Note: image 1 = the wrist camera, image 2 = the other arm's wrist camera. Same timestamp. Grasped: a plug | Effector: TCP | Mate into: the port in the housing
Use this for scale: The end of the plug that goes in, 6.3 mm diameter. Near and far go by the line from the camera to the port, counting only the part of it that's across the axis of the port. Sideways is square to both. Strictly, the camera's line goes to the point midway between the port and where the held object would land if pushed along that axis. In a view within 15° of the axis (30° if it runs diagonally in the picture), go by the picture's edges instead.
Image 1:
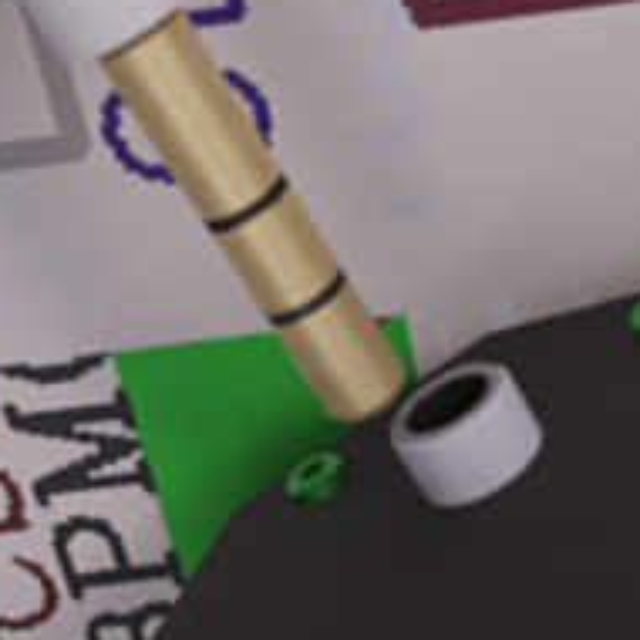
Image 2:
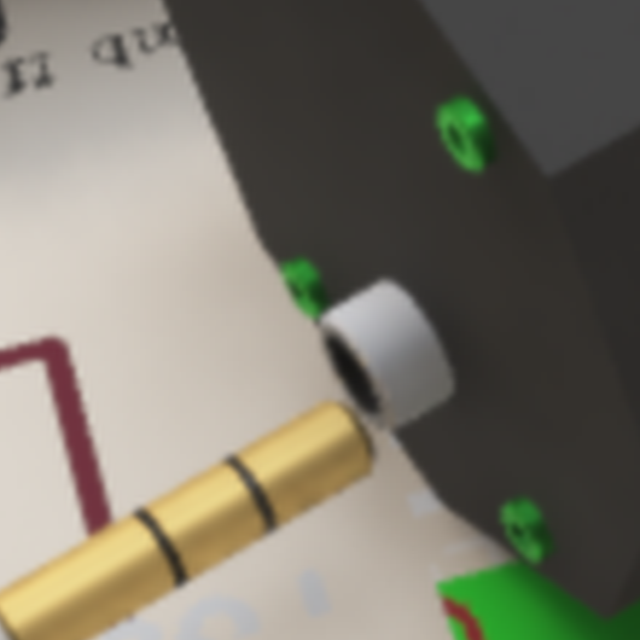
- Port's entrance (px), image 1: (446, 403)
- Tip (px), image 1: (373, 401)
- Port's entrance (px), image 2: (353, 375)
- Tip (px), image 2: (358, 430)
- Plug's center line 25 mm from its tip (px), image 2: (59, 607)
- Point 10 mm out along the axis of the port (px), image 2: (237, 442)
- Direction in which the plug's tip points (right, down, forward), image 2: [0.78, -0.48, 0.41]
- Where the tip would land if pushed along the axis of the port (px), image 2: (388, 413)
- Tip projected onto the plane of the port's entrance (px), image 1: (391, 429)
